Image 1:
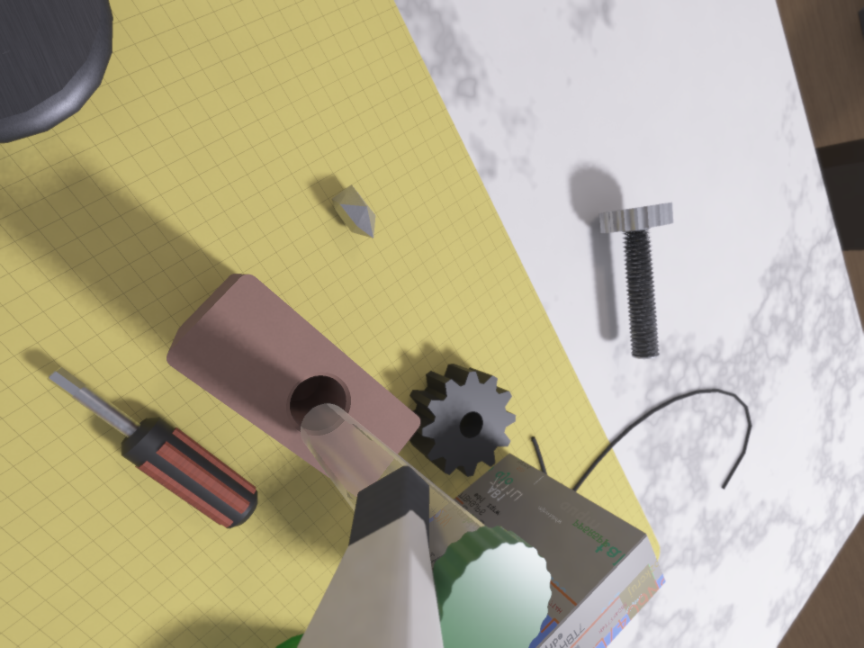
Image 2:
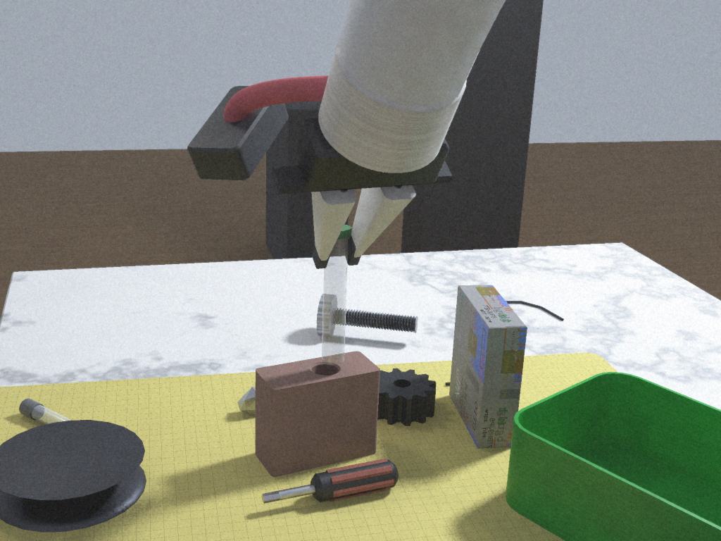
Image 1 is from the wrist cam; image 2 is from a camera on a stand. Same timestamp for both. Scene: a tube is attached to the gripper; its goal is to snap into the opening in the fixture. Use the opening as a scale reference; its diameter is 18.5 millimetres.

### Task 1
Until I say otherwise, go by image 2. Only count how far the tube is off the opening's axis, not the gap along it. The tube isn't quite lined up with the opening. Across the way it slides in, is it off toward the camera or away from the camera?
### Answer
toward
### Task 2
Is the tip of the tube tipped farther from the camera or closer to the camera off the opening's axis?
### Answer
closer
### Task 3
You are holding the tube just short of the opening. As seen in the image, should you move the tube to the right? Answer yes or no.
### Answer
No
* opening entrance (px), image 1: (319, 404)
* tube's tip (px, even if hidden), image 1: (324, 426)
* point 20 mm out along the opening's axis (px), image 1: (334, 421)
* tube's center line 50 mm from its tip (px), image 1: (384, 489)
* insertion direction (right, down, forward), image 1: [-0.43, -0.10, 0.90]
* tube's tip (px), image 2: (332, 360)
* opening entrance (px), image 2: (325, 368)
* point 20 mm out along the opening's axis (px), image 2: (325, 341)
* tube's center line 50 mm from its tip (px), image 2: (335, 290)
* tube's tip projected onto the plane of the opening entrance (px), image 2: (332, 370)
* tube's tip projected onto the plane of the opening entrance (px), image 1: (319, 420)
